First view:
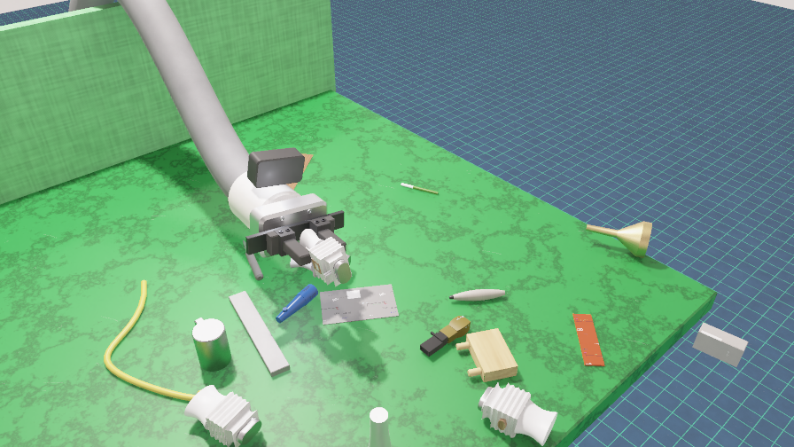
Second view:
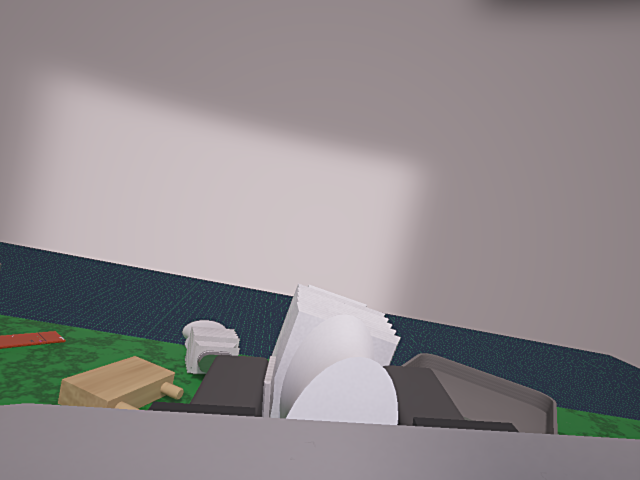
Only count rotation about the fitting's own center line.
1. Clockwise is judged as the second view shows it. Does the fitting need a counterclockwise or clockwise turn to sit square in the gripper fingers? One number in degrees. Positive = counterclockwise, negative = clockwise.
15.7
